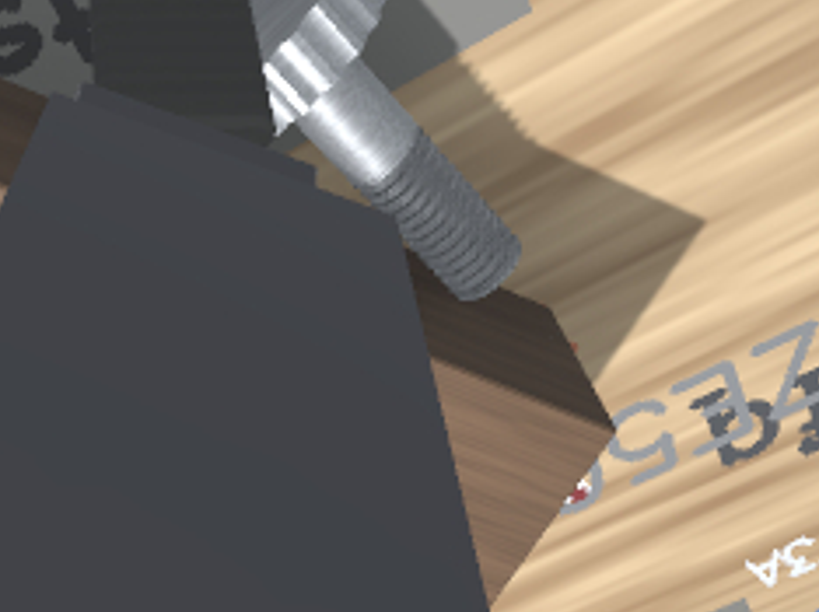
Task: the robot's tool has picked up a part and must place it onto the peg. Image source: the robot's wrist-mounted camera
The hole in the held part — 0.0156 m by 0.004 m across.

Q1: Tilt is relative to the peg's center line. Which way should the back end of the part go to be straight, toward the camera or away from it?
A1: Toward the camera, by 5.1°.
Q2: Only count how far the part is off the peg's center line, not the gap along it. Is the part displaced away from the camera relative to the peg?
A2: No
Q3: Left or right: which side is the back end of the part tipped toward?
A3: Left
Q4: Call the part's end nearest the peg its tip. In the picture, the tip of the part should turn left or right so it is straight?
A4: left
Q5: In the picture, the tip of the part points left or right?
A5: right
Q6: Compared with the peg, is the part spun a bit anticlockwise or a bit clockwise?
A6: clockwise
